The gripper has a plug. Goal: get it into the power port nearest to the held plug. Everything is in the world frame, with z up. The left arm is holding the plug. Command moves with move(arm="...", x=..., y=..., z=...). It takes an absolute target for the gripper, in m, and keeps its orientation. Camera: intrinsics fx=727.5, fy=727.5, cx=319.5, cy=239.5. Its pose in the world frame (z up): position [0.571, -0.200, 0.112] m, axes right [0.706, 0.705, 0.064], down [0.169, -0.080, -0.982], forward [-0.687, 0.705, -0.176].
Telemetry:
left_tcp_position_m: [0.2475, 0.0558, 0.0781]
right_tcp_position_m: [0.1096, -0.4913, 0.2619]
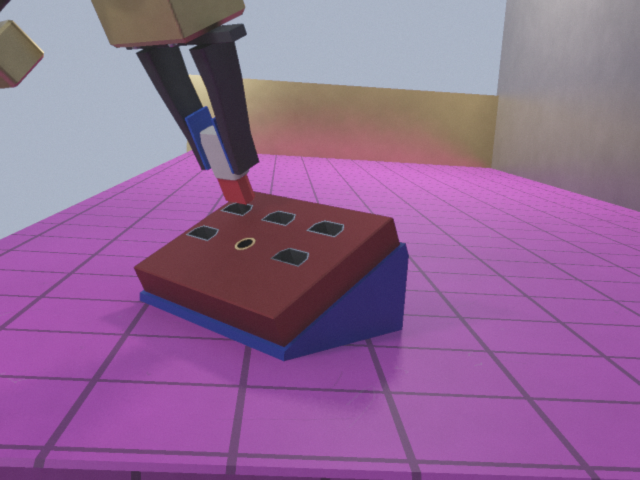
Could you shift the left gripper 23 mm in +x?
move(arm="left", x=0.2705, y=0.0558, z=0.0781)
